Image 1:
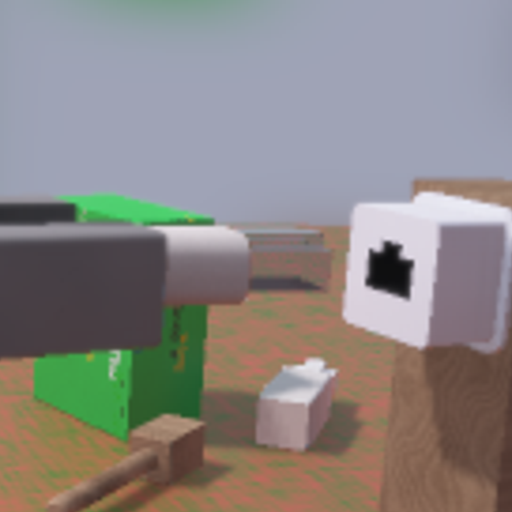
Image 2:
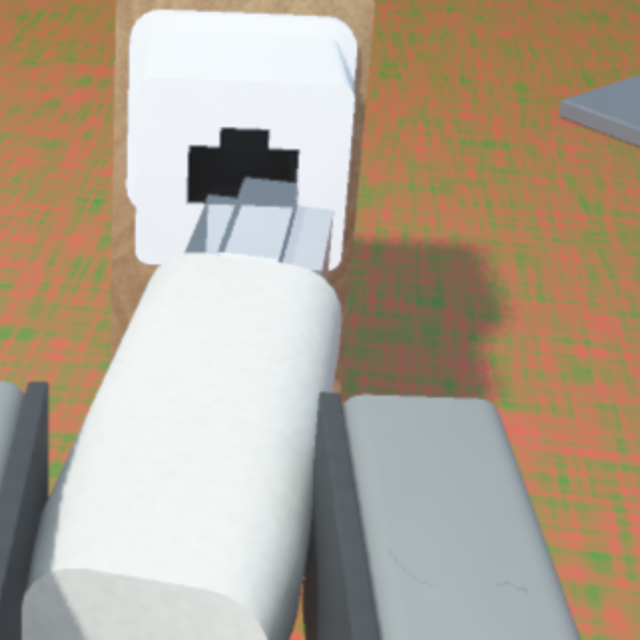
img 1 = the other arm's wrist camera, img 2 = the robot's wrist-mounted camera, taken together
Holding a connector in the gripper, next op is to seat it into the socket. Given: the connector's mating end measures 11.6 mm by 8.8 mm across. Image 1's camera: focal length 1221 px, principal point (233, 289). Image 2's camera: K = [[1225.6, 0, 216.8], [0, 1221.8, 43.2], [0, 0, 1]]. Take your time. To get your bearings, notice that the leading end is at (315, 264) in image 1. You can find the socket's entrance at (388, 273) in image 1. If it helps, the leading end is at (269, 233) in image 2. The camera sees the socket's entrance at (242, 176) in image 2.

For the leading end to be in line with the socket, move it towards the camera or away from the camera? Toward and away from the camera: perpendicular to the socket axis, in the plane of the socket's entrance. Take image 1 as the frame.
away
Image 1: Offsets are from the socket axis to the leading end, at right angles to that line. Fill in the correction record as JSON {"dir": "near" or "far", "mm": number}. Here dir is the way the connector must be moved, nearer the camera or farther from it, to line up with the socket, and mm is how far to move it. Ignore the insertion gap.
{"dir": "far", "mm": 3}
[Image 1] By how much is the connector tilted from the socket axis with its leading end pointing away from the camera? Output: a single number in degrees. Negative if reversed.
-10
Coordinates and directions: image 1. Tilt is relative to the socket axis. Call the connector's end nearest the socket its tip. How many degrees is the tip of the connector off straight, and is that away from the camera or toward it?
10°, toward the camera
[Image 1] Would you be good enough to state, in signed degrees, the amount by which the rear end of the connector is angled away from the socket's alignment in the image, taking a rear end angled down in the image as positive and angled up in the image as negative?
-2°
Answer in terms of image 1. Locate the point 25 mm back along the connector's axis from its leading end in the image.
(174, 264)
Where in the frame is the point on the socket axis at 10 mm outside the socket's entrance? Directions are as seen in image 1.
(344, 276)
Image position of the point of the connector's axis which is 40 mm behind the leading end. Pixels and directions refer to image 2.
(180, 525)
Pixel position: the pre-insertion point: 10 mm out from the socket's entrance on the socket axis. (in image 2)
(244, 218)
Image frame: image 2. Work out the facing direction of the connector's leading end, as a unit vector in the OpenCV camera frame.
[0.18, -0.31, 0.93]
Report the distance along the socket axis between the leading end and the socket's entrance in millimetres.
18 mm
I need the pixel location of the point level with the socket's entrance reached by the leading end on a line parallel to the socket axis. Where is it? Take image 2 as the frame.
(262, 153)
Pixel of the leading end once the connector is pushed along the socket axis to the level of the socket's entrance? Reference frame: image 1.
(398, 260)
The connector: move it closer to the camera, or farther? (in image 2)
Farther
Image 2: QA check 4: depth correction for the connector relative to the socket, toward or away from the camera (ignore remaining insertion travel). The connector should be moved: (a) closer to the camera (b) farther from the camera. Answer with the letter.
b
